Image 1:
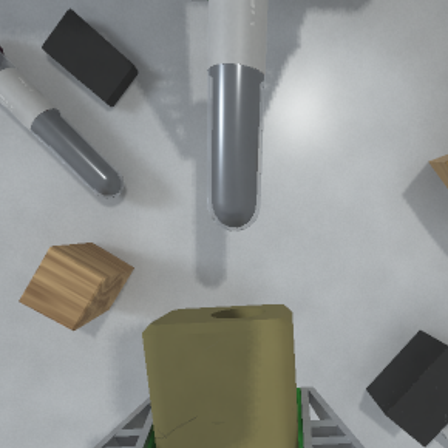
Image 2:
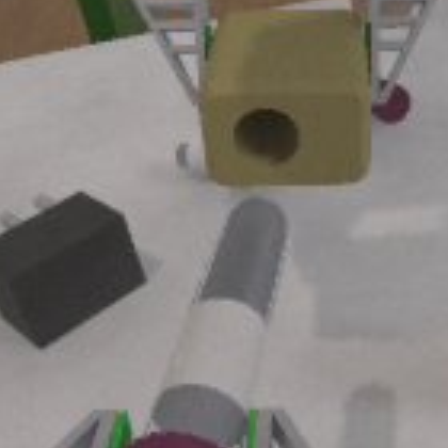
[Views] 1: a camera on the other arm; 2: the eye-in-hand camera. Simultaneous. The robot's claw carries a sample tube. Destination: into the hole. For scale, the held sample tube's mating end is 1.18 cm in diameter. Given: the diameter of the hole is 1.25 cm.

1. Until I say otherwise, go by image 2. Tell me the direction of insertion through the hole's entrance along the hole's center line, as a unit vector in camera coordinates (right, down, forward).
[-0.01, -0.62, 0.78]
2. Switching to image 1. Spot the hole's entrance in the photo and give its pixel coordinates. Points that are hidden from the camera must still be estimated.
(238, 312)
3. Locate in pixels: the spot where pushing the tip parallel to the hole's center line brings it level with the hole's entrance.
(239, 310)
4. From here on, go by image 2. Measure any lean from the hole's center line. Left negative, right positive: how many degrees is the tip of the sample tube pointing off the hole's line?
6°
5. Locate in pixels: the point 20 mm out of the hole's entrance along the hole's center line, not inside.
(261, 198)
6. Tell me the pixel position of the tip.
(263, 207)
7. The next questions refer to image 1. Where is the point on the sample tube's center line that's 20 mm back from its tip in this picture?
(235, 136)
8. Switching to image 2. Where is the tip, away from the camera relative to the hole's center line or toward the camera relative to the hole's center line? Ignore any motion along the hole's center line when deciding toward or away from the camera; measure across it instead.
away
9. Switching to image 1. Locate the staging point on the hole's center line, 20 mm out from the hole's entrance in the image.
(231, 224)
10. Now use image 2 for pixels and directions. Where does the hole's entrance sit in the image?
(266, 138)
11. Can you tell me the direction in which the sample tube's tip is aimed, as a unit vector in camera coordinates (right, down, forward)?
[0.10, -0.58, 0.81]
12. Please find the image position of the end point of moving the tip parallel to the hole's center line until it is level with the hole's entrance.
(268, 151)
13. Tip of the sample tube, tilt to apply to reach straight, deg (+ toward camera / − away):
2°
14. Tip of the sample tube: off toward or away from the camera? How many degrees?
Away, 2°
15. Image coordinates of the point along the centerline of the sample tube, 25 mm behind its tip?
(235, 299)
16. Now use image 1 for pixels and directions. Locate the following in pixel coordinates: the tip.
(233, 230)
